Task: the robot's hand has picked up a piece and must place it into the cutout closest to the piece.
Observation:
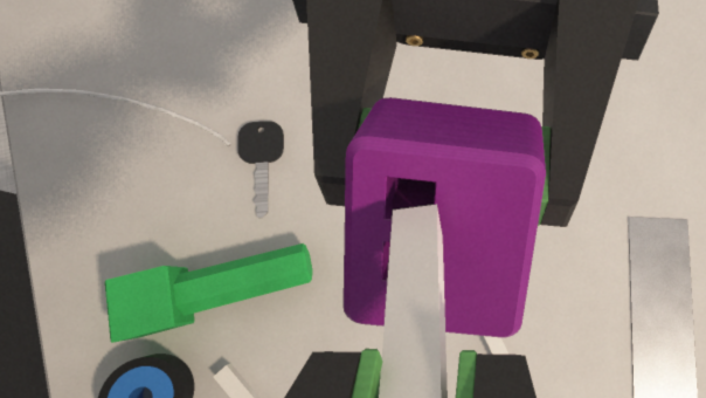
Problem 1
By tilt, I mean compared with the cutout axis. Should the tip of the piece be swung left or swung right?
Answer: It should be swung right.
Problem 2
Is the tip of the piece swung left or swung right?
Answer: It's swung left.
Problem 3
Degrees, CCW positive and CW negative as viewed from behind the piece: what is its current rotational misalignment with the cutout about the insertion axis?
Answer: 11°
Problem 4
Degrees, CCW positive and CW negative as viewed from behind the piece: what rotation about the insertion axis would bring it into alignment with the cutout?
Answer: -11°
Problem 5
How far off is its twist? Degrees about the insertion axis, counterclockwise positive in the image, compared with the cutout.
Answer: +11
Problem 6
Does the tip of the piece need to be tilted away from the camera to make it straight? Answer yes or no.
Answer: yes
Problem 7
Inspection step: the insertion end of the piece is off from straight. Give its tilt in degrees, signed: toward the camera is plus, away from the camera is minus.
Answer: 6°
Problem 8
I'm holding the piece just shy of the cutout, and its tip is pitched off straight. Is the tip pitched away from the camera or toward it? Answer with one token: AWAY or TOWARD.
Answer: TOWARD
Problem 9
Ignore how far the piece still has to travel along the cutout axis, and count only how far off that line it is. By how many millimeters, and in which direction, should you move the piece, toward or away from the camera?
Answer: 2.2 mm toward the camera
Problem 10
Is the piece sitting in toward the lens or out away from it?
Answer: out
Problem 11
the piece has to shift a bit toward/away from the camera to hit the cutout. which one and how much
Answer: toward, 2.2 mm
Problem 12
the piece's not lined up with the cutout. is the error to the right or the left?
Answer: to the right
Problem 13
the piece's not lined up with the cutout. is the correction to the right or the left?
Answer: to the left
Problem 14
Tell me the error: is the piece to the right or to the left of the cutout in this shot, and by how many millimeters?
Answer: To the right, 2.7 millimeters
